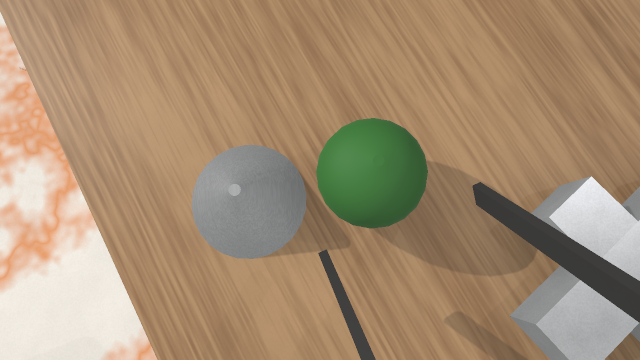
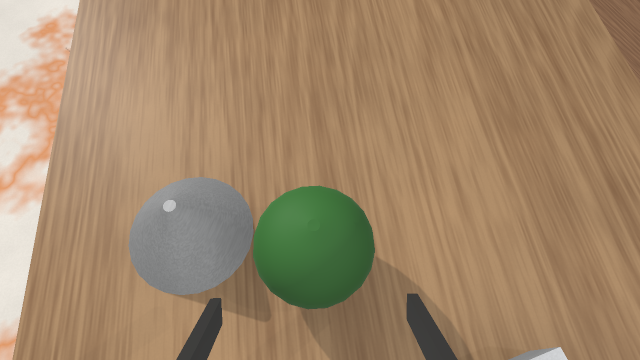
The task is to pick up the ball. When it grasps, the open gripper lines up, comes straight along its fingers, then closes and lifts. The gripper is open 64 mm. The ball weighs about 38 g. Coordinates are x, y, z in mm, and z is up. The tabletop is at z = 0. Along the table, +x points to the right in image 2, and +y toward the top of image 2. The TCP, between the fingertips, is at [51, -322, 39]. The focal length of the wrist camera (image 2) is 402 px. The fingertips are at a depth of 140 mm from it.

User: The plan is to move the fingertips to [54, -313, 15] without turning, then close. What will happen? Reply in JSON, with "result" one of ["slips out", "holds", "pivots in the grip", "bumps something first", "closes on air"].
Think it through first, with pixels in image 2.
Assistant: Open fingertips: [244, 296] and [399, 292]
Their height above the table: 15 mm
Way in: clear.
The fingers overlap it by 16 mm from their tips.
They meet a corner or a slope.
That's too steep for friction to hold.
Answer: {"result": "slips out"}
